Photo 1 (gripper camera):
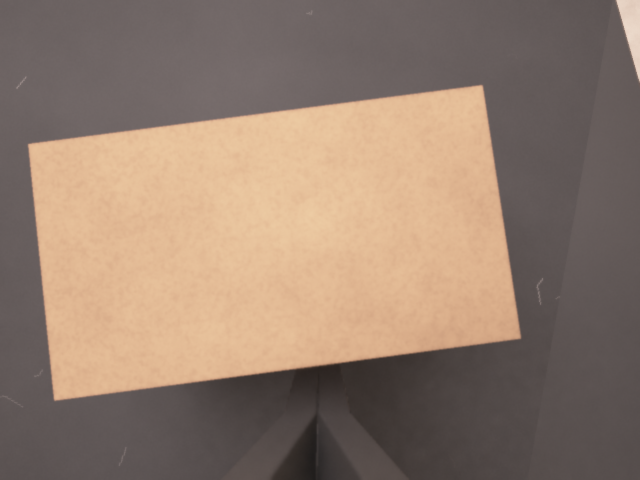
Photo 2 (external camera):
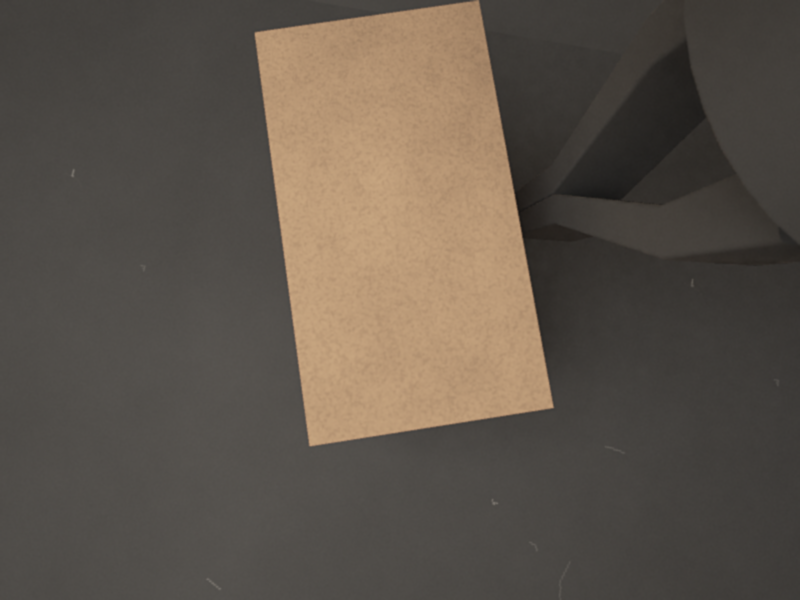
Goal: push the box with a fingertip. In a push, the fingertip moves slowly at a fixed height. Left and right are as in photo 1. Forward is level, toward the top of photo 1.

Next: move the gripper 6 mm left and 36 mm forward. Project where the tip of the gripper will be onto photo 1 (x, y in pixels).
(296, 278)

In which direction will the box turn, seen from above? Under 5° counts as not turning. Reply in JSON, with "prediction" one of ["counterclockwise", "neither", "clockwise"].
{"prediction": "neither"}

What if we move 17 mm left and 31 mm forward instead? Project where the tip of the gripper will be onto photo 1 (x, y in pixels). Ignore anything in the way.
(263, 294)

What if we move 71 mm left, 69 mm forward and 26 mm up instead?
(41, 150)
